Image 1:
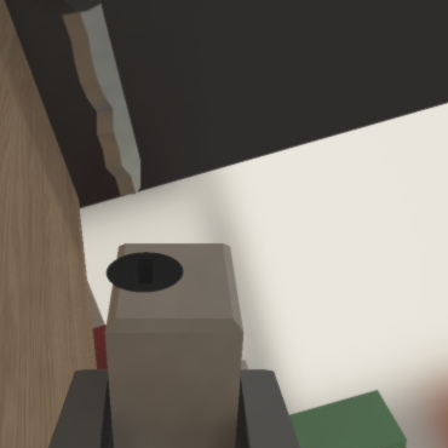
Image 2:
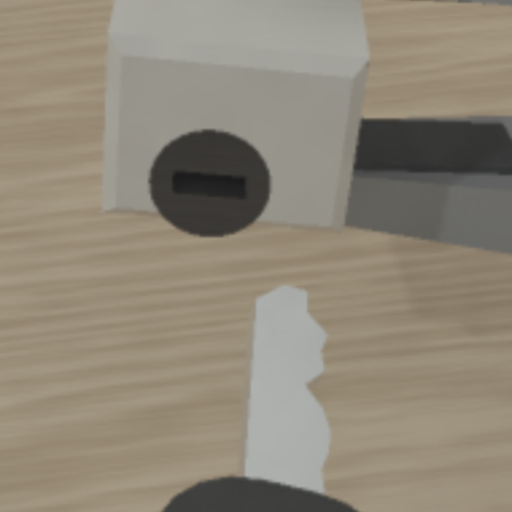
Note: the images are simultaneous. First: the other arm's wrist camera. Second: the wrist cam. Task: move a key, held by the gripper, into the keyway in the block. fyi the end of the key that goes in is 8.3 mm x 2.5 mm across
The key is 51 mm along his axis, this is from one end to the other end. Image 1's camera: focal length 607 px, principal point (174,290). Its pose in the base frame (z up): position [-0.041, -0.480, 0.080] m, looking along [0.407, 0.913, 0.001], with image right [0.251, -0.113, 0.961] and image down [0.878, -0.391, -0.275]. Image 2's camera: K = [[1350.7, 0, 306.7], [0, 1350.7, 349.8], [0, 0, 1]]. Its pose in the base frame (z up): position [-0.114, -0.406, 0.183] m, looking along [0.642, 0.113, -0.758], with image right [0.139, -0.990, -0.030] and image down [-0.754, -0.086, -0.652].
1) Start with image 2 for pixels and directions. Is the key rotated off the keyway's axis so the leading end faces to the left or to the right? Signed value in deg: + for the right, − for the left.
3
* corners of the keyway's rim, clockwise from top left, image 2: (173,170), (248,177), (246,199), (171,192)
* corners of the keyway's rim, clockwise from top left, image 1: (137,259), (153,259), (152,284), (135,284)
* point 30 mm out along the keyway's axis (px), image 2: (201,333)
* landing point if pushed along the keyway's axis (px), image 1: (135,299)
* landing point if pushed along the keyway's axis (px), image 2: (288,201)

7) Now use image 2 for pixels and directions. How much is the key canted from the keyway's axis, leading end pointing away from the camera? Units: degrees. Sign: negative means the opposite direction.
-12

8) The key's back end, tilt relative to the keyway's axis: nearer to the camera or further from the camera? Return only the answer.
further
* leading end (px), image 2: (291,295)
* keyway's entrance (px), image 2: (210,184)
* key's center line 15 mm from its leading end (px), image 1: (104,93)

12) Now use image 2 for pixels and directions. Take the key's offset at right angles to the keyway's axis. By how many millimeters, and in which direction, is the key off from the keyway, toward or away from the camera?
2.0 mm away from the camera
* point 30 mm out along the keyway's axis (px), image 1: (139,108)
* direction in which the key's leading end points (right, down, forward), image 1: [0.21, 0.83, 0.51]

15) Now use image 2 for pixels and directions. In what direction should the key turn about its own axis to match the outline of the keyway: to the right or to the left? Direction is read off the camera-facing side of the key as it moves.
left

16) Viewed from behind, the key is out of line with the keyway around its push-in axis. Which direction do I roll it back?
Counterclockwise
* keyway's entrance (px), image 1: (144,271)
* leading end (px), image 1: (130,191)
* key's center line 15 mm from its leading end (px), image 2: (286,404)
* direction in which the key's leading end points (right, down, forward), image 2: [0.02, -0.74, 0.67]
